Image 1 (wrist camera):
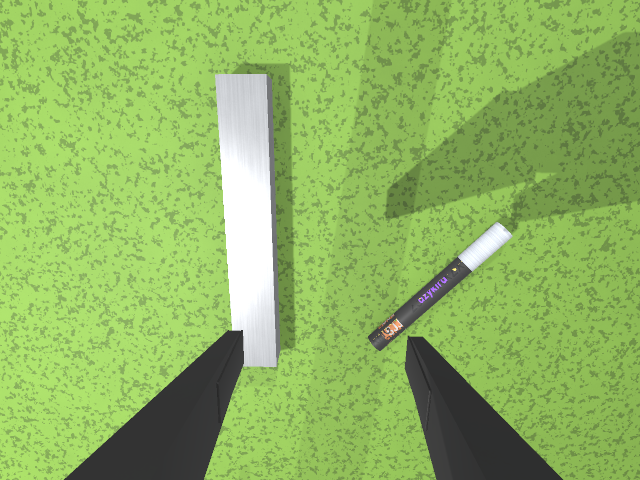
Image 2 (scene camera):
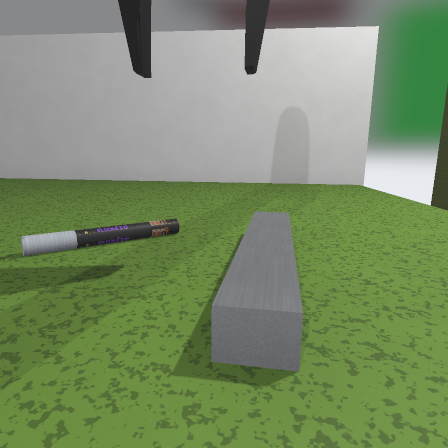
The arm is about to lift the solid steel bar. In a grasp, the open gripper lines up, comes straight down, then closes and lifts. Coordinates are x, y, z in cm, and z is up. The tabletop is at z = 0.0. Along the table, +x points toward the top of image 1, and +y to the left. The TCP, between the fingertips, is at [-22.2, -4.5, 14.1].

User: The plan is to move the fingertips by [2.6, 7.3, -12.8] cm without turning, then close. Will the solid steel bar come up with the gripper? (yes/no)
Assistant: yes
